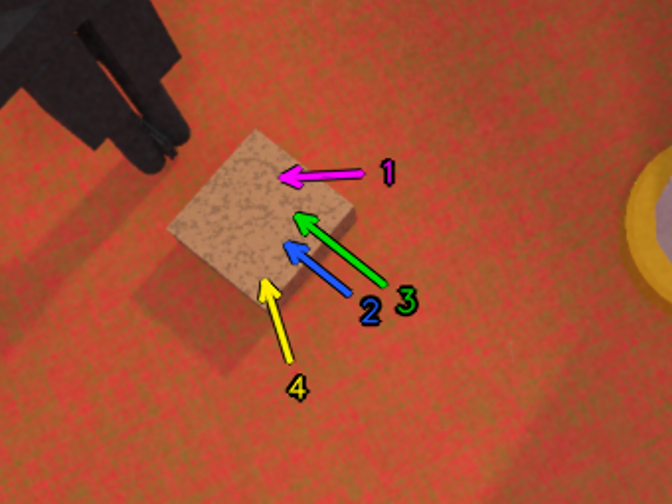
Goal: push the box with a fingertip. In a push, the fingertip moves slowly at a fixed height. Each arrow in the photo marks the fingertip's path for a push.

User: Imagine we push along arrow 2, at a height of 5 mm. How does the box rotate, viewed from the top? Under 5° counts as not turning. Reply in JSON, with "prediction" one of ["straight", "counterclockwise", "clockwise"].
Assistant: {"prediction": "straight"}
